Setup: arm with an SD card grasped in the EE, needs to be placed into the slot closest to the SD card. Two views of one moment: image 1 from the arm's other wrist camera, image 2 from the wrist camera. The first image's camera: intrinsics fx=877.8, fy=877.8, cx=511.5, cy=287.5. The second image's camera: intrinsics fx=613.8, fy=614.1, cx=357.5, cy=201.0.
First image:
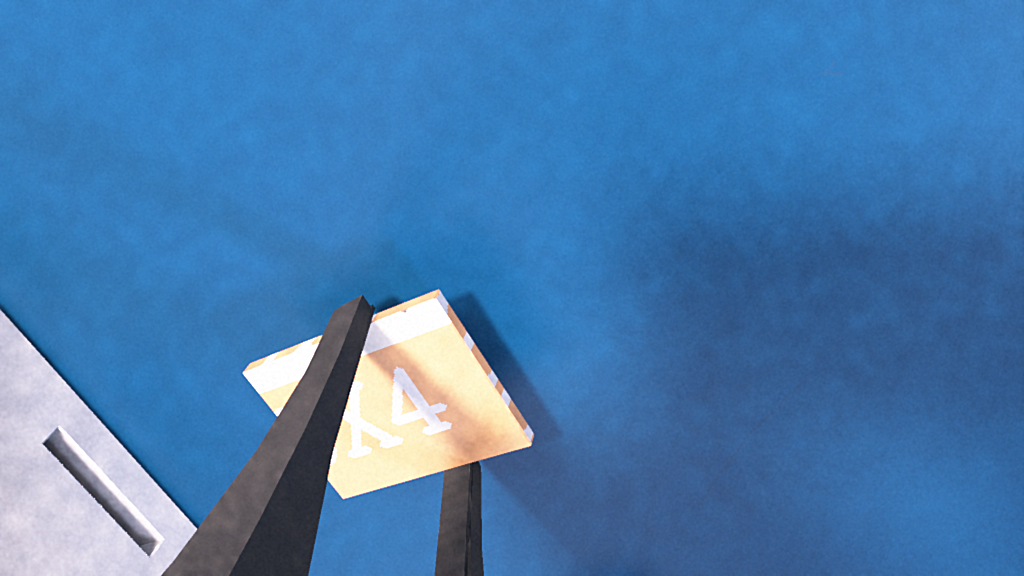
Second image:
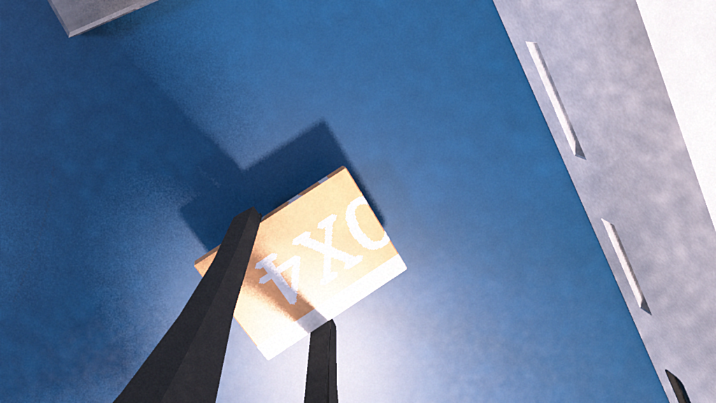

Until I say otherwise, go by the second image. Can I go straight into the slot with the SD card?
Yes. It's lined up and straight, so slide it straight in.
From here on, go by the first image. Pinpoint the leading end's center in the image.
[296, 433]
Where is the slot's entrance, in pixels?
[106, 493]
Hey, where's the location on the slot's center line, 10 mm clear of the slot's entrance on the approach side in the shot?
[147, 479]
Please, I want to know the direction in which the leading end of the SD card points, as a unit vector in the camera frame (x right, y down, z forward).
[-0.84, 0.32, 0.43]
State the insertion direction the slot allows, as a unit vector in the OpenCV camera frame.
[-0.85, 0.31, 0.43]
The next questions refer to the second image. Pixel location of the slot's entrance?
[556, 102]
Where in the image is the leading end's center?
[376, 218]
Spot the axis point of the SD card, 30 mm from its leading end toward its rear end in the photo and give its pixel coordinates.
[240, 306]
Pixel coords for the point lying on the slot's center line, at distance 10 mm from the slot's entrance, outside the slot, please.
[513, 130]
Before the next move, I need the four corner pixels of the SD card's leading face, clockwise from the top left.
[343, 165], [346, 167], [407, 268], [404, 264]
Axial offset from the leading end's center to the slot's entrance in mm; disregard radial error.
41.3 mm
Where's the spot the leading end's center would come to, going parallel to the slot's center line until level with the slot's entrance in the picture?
[557, 101]
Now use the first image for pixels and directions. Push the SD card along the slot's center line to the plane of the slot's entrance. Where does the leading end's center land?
[105, 496]
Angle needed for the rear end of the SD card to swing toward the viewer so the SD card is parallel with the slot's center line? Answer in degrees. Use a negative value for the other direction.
0
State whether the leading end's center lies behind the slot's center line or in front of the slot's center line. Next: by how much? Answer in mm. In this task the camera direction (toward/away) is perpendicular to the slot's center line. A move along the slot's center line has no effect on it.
in front, 0.2 mm
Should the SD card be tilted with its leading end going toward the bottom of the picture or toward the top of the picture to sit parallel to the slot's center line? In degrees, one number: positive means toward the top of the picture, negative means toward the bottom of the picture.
0
